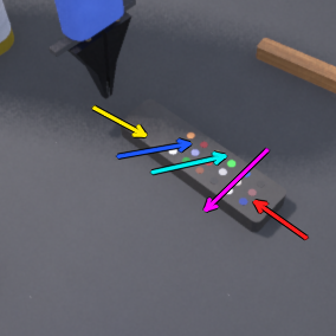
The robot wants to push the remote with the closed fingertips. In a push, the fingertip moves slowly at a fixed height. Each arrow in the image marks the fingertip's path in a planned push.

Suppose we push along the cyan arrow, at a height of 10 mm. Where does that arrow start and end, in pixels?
From (152, 172) to (224, 156)

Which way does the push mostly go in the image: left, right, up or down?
right

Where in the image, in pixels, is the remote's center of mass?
(198, 160)

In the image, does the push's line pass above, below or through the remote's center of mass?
Through it

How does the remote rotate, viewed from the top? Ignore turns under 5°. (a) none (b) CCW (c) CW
a
